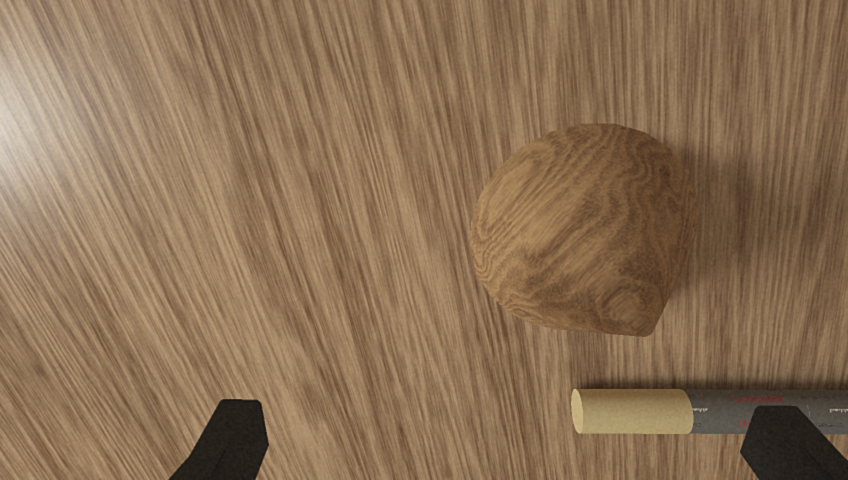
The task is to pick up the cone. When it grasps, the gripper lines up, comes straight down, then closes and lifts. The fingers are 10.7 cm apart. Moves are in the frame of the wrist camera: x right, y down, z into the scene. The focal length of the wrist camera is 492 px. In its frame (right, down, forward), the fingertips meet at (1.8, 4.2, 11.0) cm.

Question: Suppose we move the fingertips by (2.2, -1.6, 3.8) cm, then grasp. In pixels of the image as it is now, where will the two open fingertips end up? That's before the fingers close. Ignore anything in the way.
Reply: (377, 324) and (735, 327)

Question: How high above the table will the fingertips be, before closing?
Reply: 3.0 cm

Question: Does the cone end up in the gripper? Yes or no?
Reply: No

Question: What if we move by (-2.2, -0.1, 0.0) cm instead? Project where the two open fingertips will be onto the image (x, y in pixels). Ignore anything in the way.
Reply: (170, 420) and (648, 426)

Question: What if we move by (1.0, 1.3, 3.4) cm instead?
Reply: (337, 423) and (703, 428)
